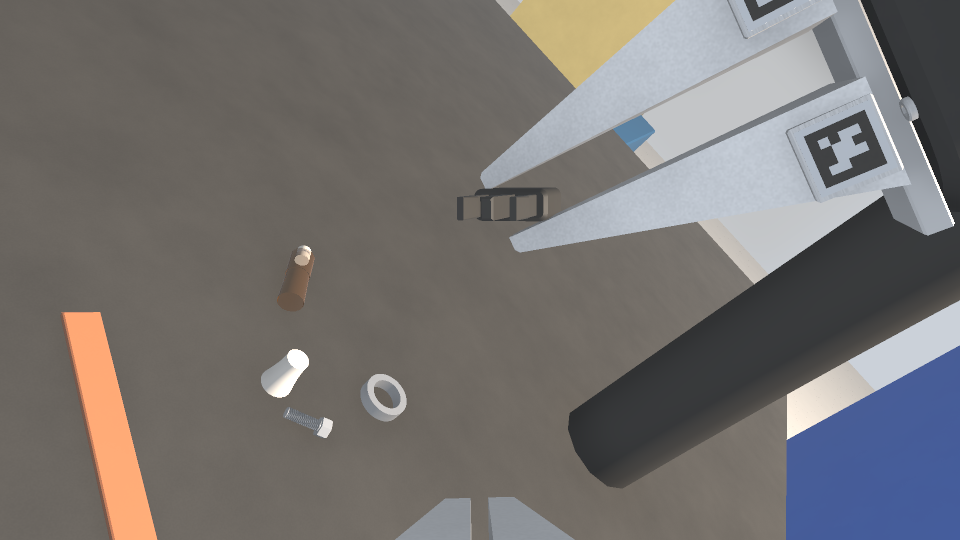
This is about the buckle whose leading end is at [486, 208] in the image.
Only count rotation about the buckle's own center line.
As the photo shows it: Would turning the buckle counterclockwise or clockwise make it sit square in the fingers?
counterclockwise
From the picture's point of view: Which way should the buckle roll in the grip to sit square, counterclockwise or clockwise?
counterclockwise
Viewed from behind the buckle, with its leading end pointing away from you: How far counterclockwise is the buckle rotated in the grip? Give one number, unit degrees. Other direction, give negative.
+25.0
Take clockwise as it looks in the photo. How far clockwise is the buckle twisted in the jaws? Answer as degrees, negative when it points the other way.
+25.0
